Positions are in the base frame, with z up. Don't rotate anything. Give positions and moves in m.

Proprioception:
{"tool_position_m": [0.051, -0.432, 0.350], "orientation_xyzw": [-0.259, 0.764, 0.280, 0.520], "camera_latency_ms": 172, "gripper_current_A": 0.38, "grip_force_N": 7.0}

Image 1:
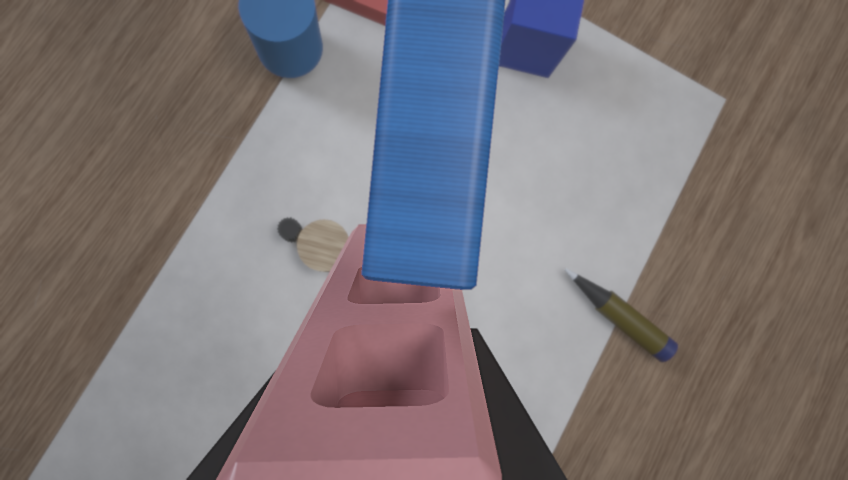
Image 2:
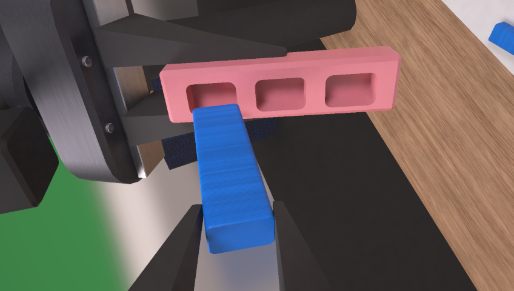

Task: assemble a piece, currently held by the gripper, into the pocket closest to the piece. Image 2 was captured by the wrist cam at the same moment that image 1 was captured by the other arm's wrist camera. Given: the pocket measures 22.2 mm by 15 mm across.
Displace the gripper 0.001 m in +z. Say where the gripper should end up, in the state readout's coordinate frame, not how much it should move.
[0.051, -0.432, 0.351]
